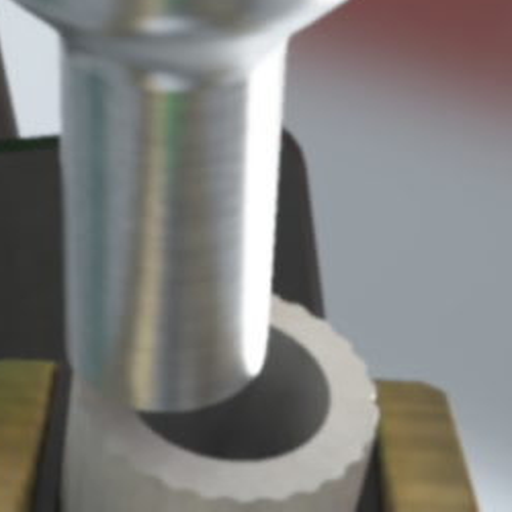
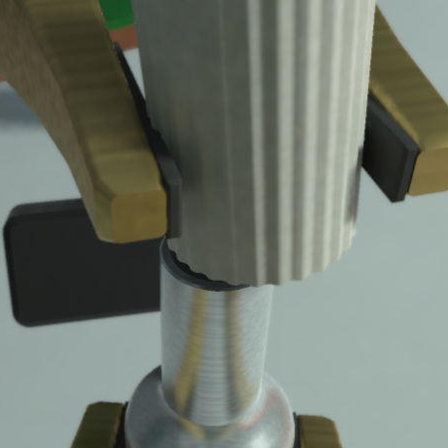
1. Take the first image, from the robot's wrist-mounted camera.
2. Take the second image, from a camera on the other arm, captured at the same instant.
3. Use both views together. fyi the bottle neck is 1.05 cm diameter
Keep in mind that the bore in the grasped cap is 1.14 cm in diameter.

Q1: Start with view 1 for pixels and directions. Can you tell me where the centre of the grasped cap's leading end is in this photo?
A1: (226, 382)
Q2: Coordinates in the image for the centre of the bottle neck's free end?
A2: (165, 342)
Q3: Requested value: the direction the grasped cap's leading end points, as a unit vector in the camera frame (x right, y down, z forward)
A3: [0.11, -0.86, -0.49]
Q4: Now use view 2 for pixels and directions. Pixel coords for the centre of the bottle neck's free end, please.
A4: (218, 249)
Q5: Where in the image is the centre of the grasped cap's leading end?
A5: (258, 220)
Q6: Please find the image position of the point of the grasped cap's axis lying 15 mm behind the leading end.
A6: (253, 61)
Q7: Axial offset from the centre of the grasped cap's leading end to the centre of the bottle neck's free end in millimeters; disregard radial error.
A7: 3 mm
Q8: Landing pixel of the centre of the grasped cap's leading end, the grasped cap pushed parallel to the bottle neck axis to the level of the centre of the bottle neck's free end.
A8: (255, 249)
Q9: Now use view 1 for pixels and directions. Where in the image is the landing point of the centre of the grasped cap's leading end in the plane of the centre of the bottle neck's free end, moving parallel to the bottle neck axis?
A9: (228, 335)
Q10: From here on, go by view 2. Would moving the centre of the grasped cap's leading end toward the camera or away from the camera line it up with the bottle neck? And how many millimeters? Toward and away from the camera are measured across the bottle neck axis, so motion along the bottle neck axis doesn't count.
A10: 0 mm
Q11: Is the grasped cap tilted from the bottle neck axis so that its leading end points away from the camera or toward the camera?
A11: Away
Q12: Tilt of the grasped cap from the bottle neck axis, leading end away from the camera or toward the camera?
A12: Away
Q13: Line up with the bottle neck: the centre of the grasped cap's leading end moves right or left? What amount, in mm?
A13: Left, 3 mm
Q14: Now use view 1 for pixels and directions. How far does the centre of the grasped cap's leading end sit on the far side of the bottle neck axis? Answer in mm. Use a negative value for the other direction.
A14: 1
